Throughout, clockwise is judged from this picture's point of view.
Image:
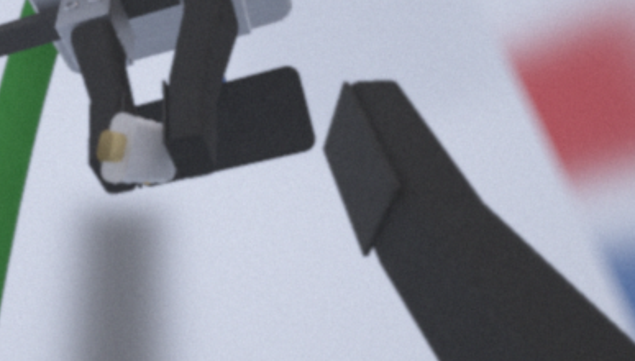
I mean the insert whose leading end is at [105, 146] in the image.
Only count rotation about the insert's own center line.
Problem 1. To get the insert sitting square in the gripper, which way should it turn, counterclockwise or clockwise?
Counterclockwise
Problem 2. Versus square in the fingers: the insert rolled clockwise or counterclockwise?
Clockwise
